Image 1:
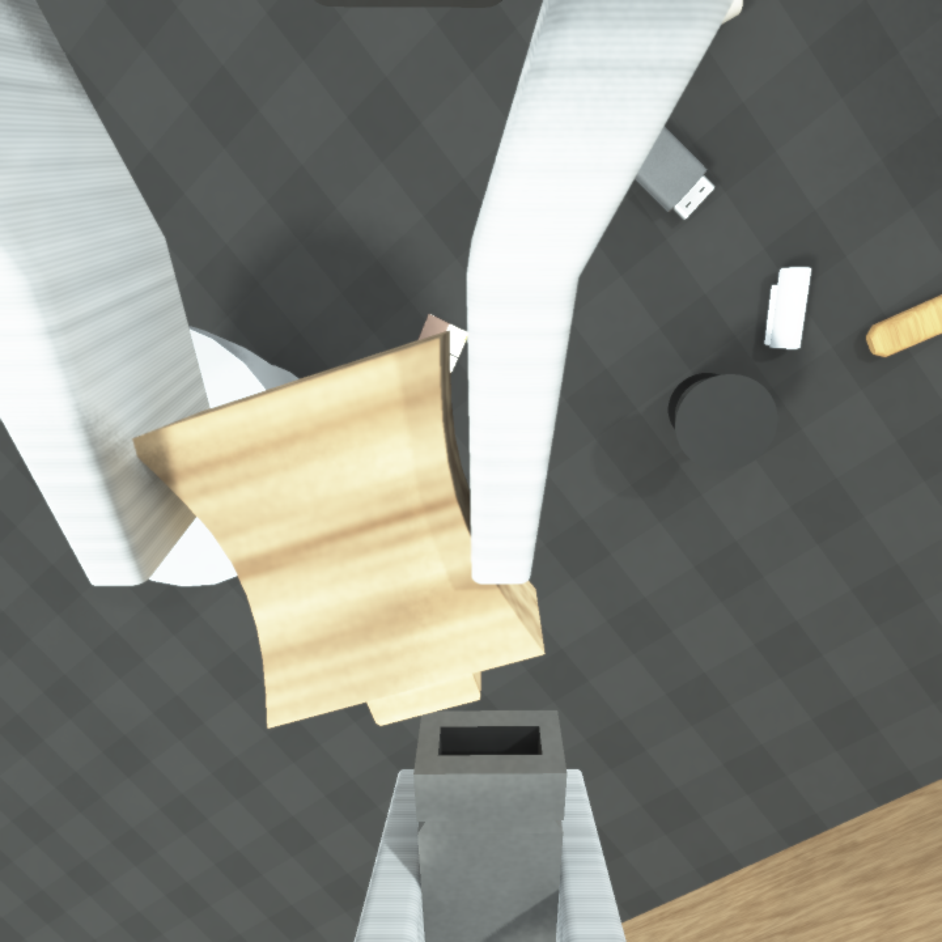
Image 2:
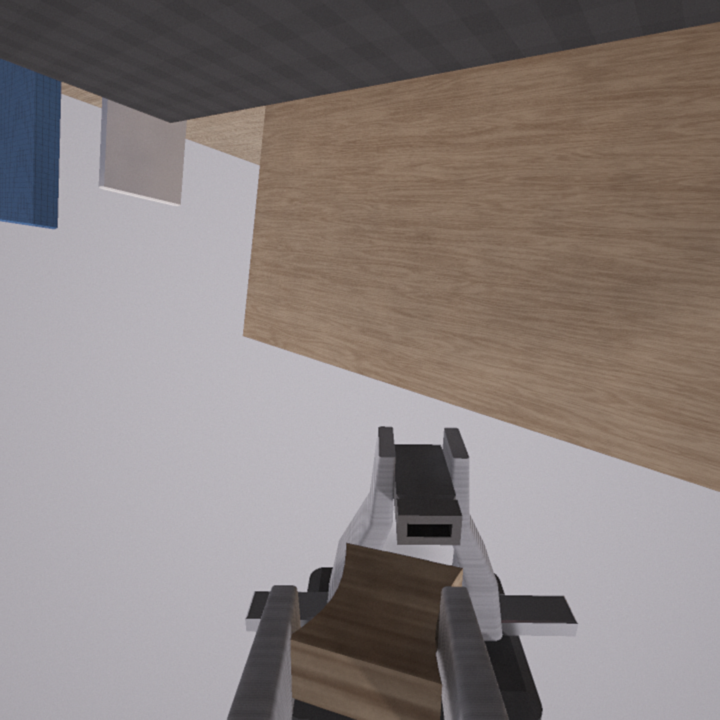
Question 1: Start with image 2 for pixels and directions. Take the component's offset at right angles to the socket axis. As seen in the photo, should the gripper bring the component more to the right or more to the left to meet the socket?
It should bring it more to the right.
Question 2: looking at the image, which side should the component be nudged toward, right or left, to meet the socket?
right
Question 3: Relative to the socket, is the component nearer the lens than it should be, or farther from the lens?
Farther
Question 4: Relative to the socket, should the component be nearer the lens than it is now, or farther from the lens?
Nearer
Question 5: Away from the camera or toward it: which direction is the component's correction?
Toward the camera.
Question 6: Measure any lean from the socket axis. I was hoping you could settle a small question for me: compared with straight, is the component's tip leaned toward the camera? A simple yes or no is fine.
No
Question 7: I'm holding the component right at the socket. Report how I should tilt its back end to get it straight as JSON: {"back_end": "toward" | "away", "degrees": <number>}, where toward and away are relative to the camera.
{"back_end": "away", "degrees": 8}
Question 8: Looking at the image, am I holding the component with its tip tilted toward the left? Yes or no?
No
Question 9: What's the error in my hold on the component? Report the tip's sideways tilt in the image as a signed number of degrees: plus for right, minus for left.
16°
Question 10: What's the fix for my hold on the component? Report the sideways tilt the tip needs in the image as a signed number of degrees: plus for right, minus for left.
-16°
